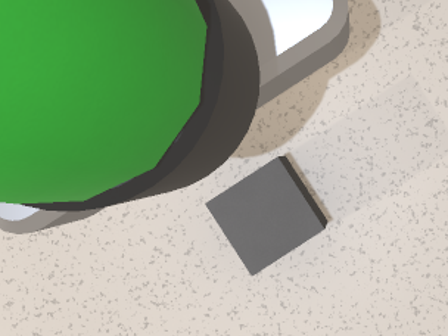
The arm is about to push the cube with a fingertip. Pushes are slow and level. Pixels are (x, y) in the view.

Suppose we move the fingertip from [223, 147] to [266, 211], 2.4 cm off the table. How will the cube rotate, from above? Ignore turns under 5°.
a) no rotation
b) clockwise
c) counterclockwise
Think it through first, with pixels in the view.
In the view, it goes mostly down.
The center of mass is at [269, 213].
The push's line passes through the center of mass.
Pushing down, through the center of mass, slides it with almost no turn.
Answer: a
